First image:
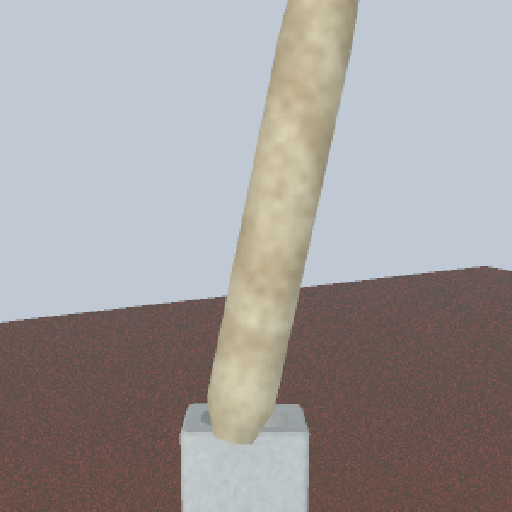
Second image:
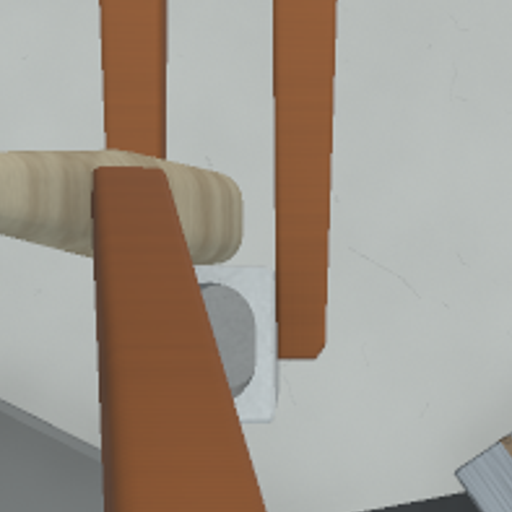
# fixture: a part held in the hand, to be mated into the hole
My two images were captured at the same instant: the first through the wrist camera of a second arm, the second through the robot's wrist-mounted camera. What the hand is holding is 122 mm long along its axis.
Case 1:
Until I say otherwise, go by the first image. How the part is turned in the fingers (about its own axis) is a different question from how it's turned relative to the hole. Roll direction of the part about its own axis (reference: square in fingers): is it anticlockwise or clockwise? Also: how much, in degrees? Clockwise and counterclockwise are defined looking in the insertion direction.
0°
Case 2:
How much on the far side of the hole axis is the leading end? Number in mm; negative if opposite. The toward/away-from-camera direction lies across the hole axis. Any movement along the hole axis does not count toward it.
-14.6
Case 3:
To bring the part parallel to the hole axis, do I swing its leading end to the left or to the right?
right
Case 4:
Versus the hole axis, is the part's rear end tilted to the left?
no
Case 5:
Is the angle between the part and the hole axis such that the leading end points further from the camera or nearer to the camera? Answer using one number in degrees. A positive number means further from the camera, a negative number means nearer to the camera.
-1
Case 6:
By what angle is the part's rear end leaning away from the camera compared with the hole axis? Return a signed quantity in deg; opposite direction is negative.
1
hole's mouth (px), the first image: [244, 417]
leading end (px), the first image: [233, 437]
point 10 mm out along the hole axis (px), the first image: [245, 335]
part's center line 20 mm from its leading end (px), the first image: [270, 255]
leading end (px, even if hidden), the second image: [220, 218]
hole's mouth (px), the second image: [210, 343]
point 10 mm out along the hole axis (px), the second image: [205, 345]
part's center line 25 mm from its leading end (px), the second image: [161, 211]
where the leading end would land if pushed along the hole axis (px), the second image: [220, 219]
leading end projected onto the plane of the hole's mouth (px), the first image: [233, 442]
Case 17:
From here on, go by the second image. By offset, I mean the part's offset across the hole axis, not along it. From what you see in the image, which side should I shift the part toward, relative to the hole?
The left
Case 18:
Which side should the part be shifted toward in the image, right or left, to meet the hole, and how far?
Left, 1.4 mm
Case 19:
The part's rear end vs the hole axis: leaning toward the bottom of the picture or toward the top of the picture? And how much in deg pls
1° down
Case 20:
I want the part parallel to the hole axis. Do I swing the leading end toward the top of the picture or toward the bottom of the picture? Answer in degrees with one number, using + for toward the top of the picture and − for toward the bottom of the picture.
-1
